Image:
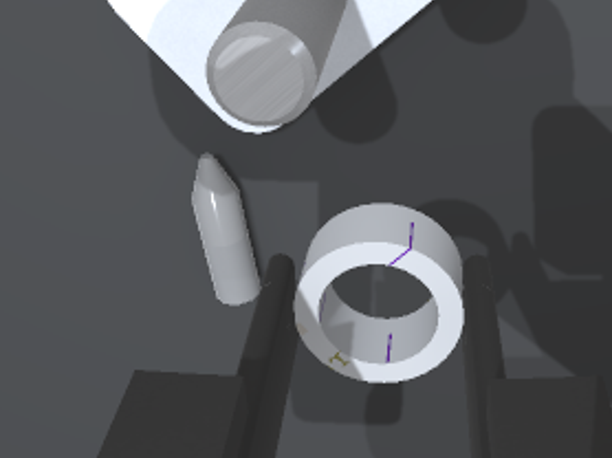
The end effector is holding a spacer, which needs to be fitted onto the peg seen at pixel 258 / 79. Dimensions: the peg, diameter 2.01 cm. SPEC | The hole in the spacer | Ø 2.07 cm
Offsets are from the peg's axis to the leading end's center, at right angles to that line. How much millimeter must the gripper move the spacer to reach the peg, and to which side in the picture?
30.7 mm to the left
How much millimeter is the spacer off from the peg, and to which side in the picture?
30.7 mm to the right
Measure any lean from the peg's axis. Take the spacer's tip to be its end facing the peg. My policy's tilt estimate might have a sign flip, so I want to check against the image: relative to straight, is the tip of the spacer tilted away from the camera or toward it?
The tip is tilted away from the camera.
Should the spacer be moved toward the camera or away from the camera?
toward the camera
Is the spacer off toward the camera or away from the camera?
away from the camera
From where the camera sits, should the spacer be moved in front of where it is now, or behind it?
in front
